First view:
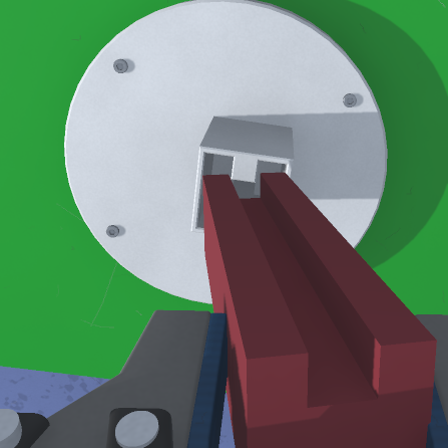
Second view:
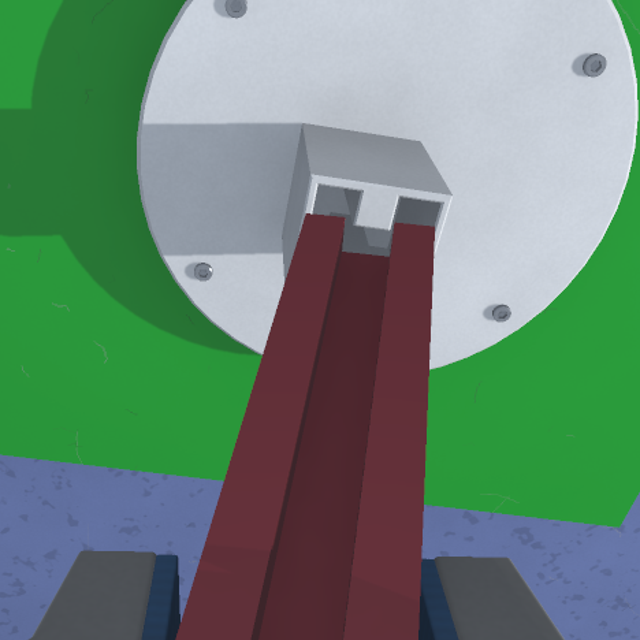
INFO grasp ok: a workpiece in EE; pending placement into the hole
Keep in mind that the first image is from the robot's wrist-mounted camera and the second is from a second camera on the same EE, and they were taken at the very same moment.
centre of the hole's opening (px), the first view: [241, 197]
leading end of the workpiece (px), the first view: [244, 213]
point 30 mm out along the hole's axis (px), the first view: [232, 246]
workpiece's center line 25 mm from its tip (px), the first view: [258, 245]
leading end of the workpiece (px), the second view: [363, 274]
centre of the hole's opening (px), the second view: [365, 252]
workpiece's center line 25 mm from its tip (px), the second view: [348, 363]
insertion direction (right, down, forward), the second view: [0.01, -0.55, 0.84]
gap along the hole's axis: 10 mm
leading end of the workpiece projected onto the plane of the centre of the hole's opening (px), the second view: [357, 250]
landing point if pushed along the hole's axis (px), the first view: [247, 198]
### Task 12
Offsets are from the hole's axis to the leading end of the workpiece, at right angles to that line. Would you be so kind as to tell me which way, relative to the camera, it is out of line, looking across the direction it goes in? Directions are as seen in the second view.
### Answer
Toward the camera
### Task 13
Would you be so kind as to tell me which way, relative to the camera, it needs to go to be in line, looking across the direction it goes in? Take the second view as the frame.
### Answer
Away from the camera
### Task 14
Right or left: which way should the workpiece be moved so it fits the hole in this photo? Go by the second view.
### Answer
right
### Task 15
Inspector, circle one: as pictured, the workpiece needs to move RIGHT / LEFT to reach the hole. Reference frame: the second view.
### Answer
Right
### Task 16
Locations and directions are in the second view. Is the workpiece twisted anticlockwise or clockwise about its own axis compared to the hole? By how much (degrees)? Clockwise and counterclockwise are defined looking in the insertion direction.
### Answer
7° anticlockwise
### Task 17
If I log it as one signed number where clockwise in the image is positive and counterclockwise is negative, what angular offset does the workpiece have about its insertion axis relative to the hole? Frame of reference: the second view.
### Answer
-7°
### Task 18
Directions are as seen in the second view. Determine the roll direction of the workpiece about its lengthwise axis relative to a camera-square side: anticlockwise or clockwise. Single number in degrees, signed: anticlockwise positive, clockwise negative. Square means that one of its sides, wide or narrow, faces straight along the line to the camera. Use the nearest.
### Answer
2
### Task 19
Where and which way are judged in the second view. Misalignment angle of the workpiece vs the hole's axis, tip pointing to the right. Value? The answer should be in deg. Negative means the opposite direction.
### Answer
13
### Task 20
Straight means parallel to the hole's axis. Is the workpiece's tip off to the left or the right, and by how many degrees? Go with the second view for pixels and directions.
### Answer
The right, 13°
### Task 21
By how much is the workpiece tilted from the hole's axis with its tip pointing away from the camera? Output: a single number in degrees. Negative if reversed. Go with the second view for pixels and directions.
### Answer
-4
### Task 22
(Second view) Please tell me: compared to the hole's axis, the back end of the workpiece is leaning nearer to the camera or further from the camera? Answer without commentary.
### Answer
further
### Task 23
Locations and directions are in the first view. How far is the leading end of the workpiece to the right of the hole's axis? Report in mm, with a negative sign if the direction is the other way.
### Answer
2
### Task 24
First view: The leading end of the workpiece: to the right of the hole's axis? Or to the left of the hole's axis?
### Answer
right
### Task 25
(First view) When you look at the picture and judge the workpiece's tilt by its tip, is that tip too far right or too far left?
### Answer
The tip is too far left.
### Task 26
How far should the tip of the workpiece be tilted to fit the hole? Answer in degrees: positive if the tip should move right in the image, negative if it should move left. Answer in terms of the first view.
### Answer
+10°
